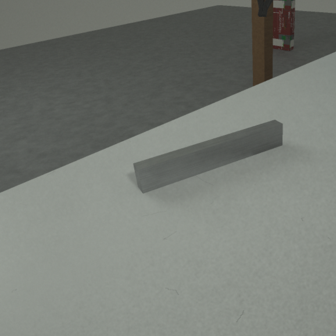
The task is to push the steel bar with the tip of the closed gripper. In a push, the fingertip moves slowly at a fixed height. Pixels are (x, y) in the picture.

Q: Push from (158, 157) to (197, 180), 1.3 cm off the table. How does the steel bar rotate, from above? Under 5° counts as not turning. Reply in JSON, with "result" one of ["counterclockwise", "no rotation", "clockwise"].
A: {"result": "counterclockwise"}
